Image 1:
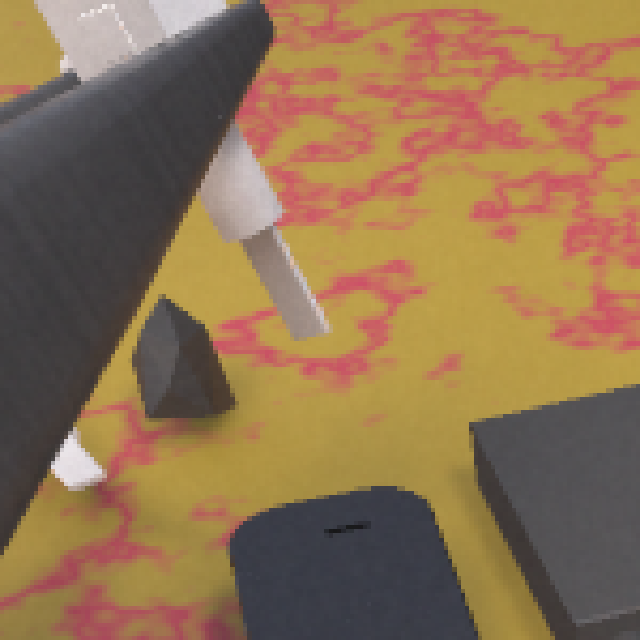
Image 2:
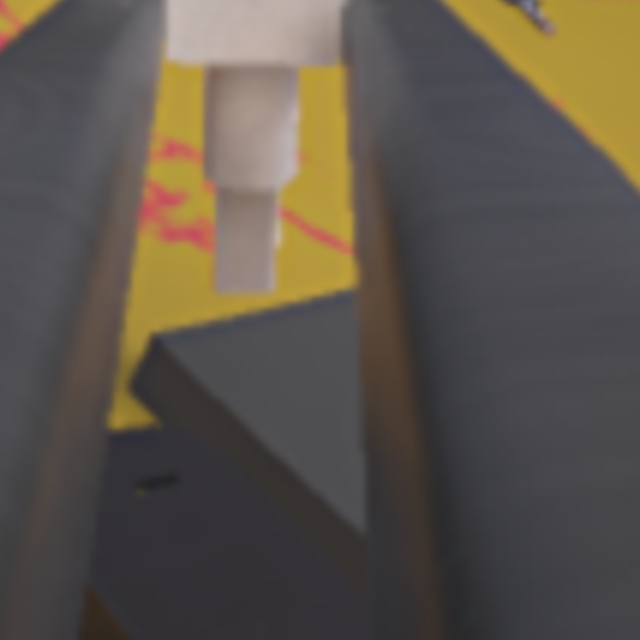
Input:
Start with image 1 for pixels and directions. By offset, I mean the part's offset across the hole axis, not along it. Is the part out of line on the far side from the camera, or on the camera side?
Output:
On the far side from the camera, 1.2 mm.

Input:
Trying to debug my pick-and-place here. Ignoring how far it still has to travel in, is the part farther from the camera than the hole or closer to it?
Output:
Farther

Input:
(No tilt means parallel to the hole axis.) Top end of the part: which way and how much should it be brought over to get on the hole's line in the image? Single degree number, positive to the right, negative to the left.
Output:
19°

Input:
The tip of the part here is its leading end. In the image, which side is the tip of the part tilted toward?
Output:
Right

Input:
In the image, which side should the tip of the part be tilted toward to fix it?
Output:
Left

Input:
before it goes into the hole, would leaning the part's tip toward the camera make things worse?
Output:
yes
